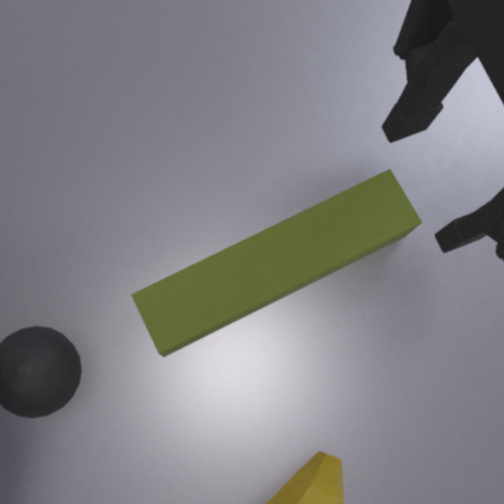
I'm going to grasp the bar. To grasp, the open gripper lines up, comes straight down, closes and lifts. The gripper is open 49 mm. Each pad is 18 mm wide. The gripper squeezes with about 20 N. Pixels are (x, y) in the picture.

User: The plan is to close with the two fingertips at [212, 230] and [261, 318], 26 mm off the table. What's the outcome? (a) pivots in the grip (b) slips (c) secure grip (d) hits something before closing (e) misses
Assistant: c
